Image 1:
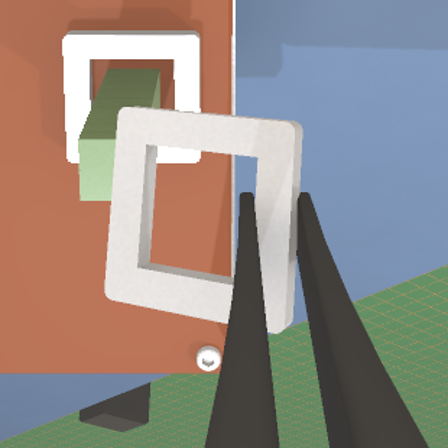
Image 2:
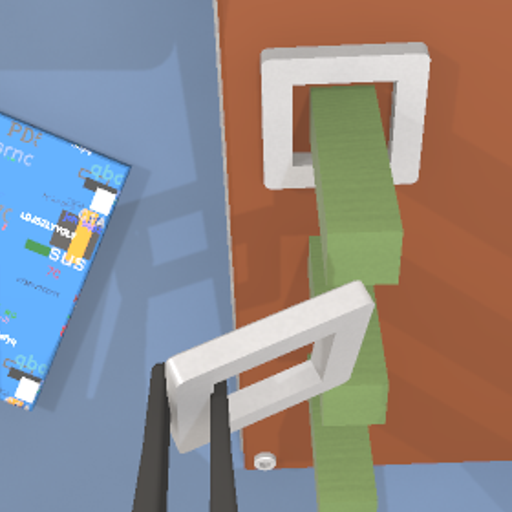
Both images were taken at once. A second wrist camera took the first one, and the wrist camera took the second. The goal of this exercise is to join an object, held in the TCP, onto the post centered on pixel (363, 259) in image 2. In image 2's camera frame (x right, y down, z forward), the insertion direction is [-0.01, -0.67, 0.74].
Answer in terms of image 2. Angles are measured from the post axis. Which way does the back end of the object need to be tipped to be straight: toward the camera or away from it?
The back end needs to be tipped toward the camera.
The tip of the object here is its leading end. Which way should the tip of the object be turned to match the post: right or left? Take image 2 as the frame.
Right
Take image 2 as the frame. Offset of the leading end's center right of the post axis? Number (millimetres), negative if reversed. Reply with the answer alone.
-17
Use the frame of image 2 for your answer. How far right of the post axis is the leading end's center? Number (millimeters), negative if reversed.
-17
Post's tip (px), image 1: (112, 170)
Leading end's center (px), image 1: (207, 210)
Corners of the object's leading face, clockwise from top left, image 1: (131, 105), (303, 121), (293, 327), (116, 292)
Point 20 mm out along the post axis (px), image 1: (95, 226)
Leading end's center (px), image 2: (259, 359)
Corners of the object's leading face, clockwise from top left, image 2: (163, 358), (362, 276), (337, 359), (169, 432)
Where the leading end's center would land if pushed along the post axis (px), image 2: (256, 271)
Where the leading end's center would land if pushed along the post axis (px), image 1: (208, 160)
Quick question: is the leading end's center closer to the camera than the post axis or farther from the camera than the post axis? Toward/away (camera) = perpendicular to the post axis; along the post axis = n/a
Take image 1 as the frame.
Closer
